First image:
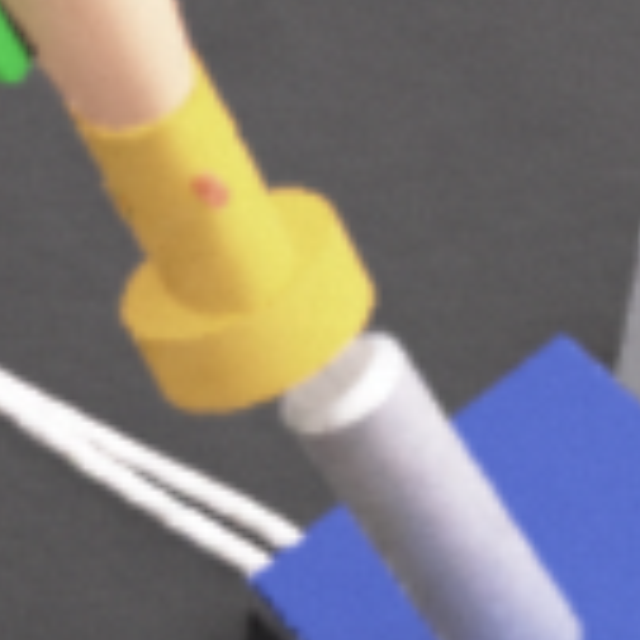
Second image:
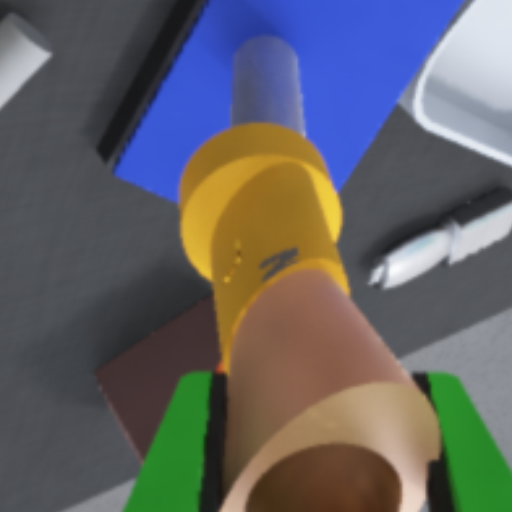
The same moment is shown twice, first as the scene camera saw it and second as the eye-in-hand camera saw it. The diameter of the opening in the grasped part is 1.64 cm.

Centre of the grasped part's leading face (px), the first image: (265, 339)
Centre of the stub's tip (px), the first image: (332, 371)
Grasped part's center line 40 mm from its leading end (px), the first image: (115, 53)
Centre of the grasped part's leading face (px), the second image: (254, 189)
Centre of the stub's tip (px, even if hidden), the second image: (268, 183)
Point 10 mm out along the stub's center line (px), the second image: (269, 214)
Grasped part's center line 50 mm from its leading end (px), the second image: (303, 411)
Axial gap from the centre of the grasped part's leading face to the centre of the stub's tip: 0.77 cm
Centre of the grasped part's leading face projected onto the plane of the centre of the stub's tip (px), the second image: (254, 165)
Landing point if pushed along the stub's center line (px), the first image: (297, 385)

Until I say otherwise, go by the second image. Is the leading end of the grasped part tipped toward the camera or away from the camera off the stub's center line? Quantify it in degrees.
0°

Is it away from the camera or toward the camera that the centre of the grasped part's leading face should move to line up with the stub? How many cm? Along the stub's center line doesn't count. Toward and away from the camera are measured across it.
Away, 0.37 cm

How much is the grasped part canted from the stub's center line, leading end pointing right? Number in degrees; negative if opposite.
-7

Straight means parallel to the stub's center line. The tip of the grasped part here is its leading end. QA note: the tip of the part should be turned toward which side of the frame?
Right

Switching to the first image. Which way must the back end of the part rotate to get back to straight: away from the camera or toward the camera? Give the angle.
Toward the camera, 4°

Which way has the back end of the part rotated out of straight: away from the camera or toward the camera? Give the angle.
Away from the camera, 4°
